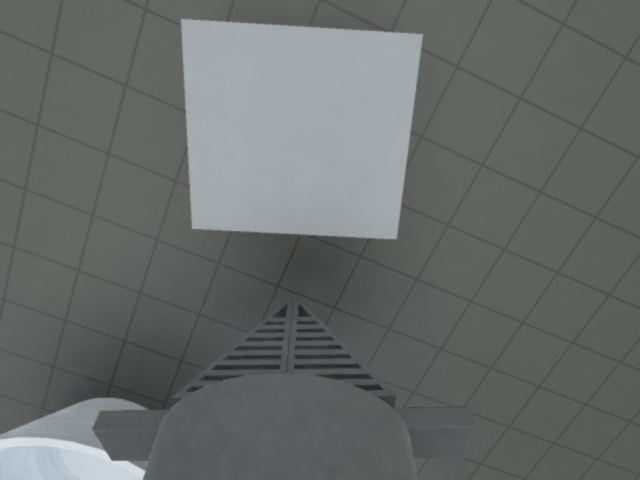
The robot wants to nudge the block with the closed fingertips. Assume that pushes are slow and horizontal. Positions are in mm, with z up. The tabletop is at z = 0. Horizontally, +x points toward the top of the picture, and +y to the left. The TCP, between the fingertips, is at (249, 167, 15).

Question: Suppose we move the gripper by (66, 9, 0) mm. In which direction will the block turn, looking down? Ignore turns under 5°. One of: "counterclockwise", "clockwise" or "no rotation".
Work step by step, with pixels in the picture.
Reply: The push goes from (293, 311) to (260, 123).
In the picture, it goes mostly up.
The center of mass is at (300, 132).
The push's line passes left of the center of mass.
Pushing up, left of the center of mass, turns it clockwise.
Answer: clockwise

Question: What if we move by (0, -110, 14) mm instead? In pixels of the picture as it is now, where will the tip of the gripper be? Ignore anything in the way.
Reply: (620, 331)

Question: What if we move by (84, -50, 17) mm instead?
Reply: (478, 53)
